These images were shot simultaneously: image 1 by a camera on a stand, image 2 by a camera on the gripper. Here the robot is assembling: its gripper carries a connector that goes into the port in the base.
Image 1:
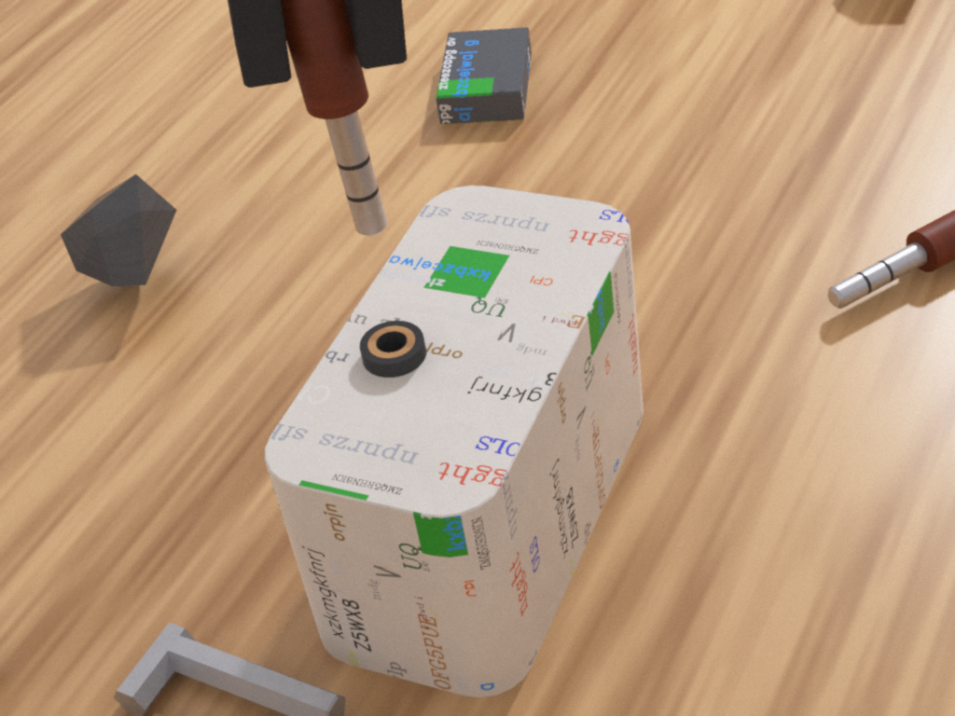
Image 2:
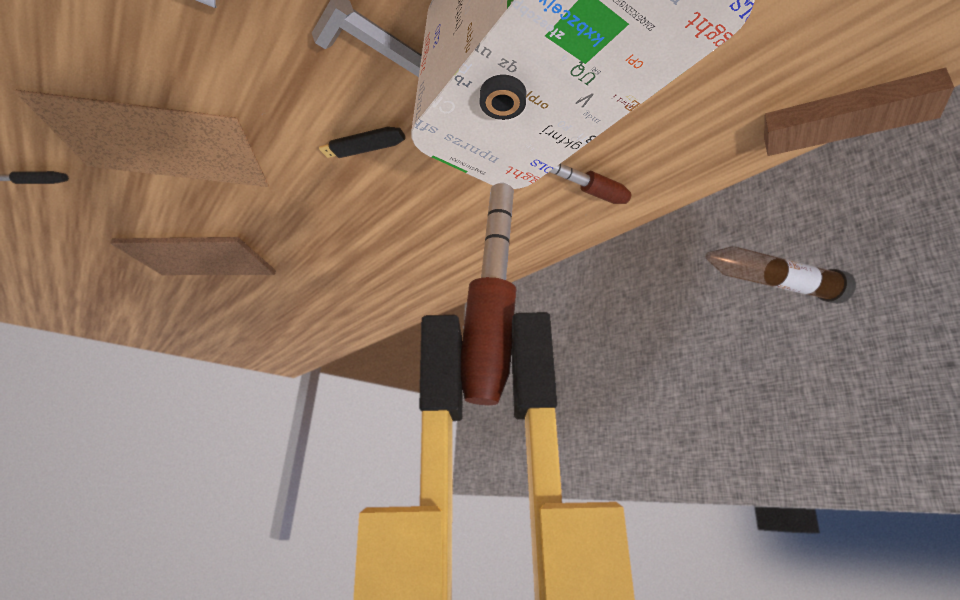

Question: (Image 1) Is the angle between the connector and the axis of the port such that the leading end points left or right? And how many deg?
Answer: 3 deg right
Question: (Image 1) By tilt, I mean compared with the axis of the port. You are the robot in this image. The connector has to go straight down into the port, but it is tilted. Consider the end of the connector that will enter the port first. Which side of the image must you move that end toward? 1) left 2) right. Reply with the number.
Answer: 1
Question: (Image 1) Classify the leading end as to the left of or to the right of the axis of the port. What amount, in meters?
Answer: 0.0011 m right
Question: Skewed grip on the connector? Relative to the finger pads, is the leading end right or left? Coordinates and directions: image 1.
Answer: Right
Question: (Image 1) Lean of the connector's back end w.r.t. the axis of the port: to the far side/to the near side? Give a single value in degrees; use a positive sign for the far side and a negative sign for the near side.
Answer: 0
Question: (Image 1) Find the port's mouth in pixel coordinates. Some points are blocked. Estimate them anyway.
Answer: (391, 342)
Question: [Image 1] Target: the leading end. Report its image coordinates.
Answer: (372, 229)
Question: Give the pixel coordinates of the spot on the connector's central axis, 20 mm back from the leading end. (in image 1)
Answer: (349, 145)
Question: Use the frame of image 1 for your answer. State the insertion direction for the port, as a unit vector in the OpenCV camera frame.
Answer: [0.12, 0.73, 0.67]
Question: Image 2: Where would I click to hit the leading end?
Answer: (502, 187)
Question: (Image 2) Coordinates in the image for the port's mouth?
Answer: (502, 103)
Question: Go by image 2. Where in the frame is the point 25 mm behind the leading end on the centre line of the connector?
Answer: (494, 269)
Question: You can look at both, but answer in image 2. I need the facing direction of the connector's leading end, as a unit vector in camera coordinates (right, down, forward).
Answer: [0.10, -0.92, 0.39]
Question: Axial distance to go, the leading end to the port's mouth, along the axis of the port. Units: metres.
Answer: 0.0297 m
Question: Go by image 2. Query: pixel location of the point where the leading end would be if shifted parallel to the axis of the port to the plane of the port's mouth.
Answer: (506, 103)
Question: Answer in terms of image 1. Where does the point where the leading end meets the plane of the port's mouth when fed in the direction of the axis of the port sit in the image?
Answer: (396, 340)
